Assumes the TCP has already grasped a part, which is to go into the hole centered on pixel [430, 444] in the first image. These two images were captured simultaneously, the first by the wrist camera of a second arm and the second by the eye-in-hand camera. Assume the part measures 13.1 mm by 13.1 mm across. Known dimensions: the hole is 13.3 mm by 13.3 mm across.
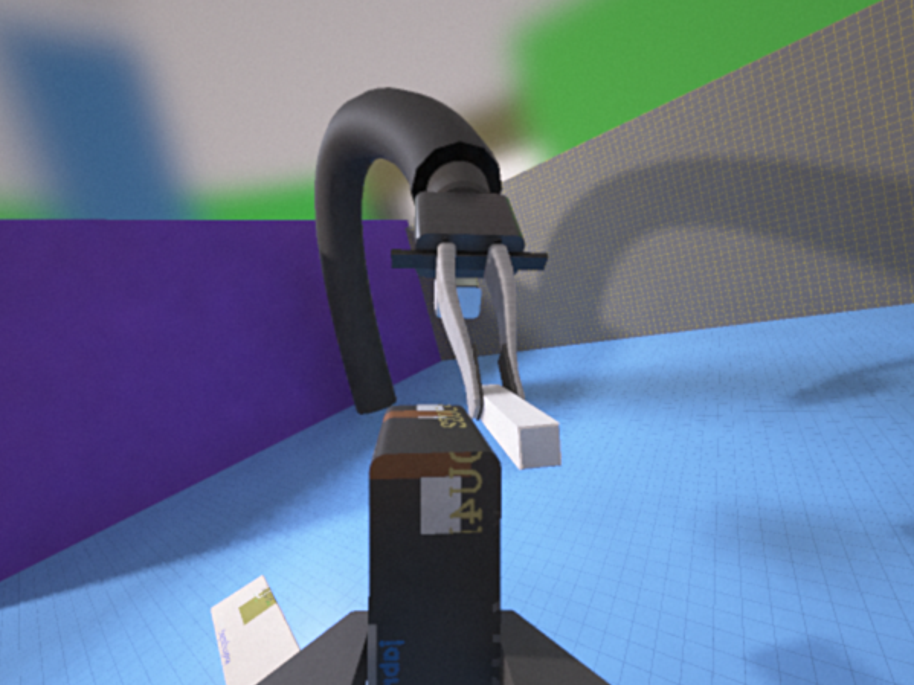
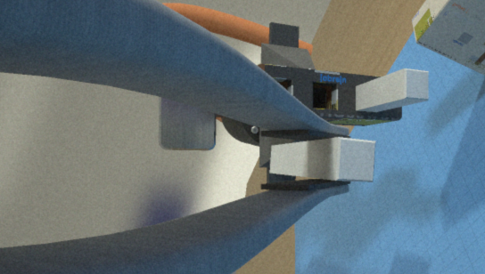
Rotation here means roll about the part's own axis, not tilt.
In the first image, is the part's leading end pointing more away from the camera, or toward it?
toward
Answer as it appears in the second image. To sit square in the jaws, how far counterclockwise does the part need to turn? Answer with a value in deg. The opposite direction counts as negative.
4
